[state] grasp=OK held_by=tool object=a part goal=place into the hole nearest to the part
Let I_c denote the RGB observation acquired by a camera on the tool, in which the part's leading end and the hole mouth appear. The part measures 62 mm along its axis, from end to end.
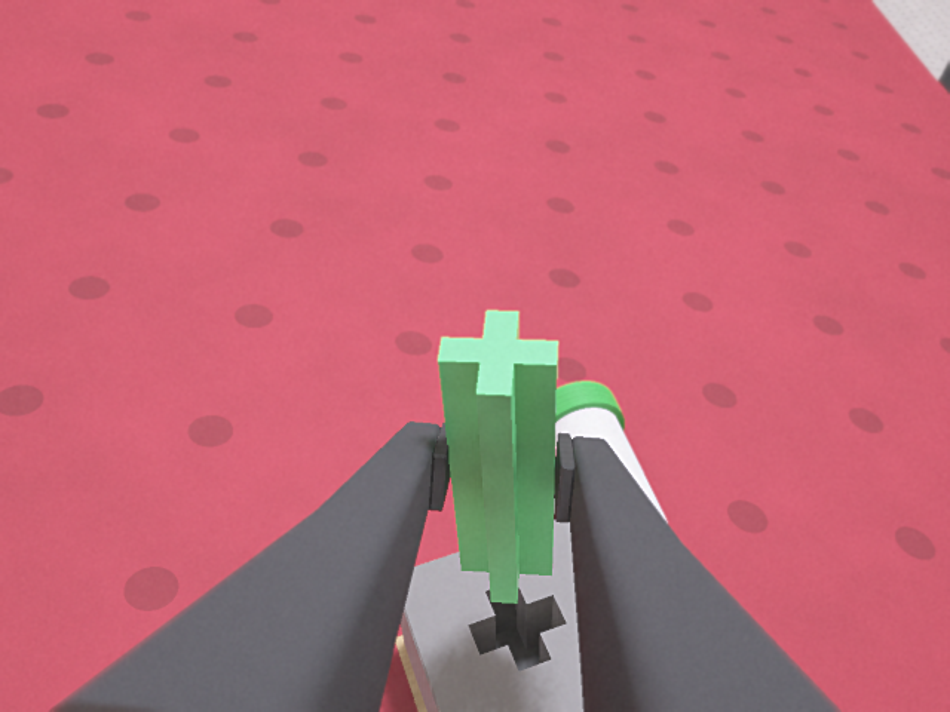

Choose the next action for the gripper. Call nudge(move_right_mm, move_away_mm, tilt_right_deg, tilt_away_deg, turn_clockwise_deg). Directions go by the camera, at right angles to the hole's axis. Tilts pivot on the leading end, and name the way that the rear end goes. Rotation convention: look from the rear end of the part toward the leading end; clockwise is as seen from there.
nudge(2.0, 1.1, 1, 0, -26)
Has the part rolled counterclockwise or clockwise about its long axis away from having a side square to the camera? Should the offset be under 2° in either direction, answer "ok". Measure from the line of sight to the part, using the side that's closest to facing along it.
clockwise
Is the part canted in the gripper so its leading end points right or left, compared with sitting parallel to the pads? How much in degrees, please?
right, 4.5°
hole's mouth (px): (517, 624)
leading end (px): (507, 562)
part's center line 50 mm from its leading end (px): (500, 401)
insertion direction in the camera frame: [0.03, 0.70, 0.71]
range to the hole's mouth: 21.9 cm
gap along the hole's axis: 28.4 mm
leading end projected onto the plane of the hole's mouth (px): (508, 628)
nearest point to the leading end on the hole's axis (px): (517, 557)
